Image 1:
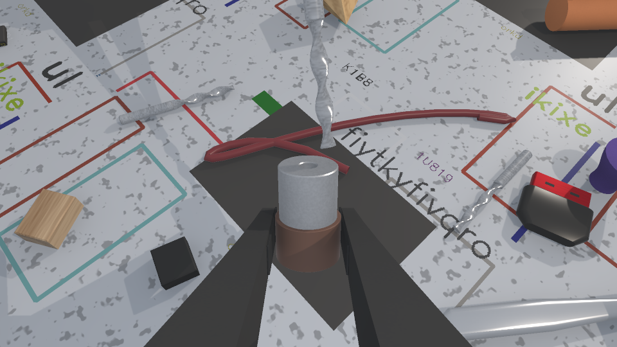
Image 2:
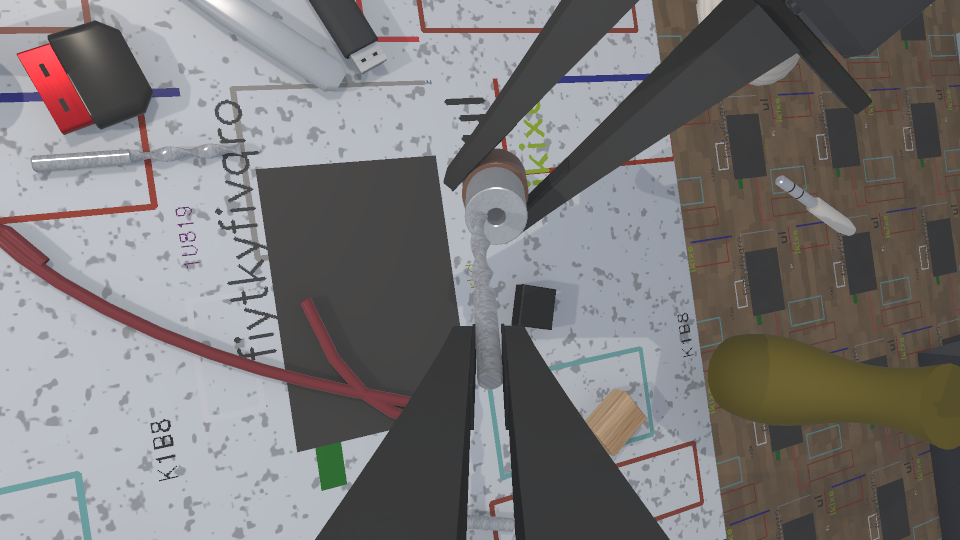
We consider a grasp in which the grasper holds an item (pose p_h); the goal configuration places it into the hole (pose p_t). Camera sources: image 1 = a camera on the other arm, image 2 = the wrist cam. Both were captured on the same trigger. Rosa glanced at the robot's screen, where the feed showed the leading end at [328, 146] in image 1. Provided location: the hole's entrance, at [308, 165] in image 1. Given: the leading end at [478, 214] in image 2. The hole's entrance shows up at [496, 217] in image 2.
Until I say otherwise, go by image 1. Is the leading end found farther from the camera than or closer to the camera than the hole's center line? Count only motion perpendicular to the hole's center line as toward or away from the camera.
Farther
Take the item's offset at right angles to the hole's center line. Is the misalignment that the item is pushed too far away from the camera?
Yes
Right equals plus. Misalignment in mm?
7 mm
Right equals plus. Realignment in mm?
-7 mm
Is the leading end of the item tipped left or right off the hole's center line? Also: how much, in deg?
7° right
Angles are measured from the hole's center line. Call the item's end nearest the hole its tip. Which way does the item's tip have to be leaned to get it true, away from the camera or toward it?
Away
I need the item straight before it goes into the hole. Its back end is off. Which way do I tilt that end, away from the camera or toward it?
Toward the camera.
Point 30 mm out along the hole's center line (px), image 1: [308, 75]
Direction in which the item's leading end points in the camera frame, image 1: [0.12, 0.95, 0.30]
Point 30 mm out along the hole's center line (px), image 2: [497, 260]
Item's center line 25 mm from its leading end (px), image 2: [481, 260]
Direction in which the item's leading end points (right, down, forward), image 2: [-0.04, -0.59, 0.81]
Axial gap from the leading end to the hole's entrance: 6 mm
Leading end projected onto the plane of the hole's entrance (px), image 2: [478, 206]
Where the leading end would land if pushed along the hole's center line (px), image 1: [327, 164]
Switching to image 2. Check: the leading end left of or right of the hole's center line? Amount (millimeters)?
6 mm left
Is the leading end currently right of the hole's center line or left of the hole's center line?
Left
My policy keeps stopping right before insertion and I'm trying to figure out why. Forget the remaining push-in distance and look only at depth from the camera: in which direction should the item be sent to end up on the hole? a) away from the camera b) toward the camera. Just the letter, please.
a
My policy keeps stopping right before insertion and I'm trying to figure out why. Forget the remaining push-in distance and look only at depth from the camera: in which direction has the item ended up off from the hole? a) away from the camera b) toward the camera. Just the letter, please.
b
